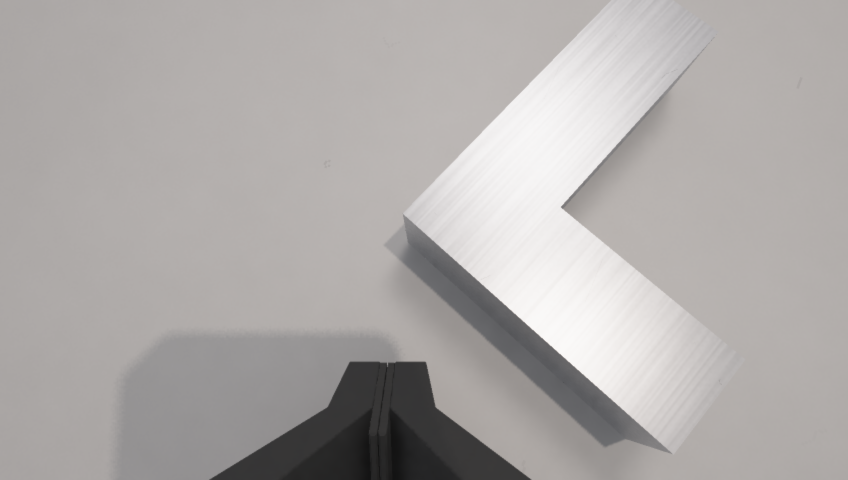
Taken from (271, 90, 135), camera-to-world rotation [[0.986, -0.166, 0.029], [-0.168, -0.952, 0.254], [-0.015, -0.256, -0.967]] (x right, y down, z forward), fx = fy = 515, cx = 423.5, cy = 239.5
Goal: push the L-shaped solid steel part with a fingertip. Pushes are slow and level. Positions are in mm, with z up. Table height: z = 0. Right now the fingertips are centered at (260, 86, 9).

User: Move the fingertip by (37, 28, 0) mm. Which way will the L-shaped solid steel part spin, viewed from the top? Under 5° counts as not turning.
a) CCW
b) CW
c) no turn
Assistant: c

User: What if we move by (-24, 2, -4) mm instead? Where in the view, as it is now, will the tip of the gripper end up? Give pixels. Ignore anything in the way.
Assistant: (289, 408)

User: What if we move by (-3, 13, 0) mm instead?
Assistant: (369, 346)
